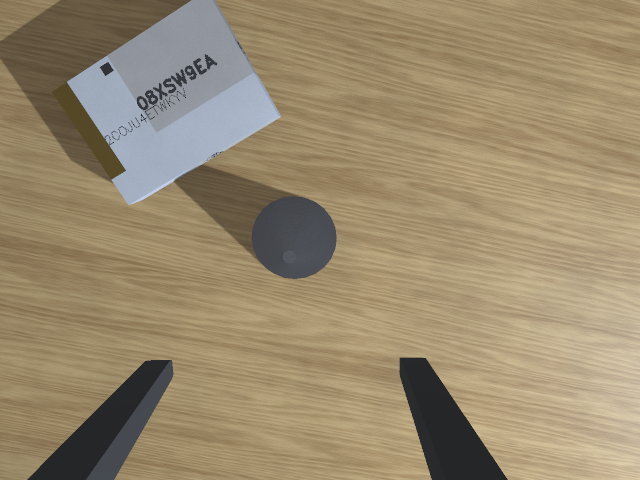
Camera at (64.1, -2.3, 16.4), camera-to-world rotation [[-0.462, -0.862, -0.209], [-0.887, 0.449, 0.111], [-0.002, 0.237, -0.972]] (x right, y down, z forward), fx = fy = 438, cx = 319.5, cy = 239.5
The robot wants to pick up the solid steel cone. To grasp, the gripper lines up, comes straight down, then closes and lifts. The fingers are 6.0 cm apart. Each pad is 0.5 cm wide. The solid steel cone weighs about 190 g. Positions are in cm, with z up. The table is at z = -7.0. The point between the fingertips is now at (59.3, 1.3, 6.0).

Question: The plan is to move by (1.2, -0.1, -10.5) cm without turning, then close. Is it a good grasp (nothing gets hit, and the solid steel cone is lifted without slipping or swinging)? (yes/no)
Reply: no

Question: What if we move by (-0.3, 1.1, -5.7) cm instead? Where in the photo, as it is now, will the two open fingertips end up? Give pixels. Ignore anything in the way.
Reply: (200, 310) and (352, 309)

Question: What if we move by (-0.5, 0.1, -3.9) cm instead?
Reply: (214, 323) and (383, 321)

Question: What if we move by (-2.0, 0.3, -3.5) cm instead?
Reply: (230, 364) and (400, 362)

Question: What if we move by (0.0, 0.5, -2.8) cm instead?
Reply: (186, 329) and (369, 328)

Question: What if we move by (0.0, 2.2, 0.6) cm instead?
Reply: (90, 416) and (324, 414)

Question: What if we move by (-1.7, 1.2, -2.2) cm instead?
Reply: (192, 389) and (376, 387)
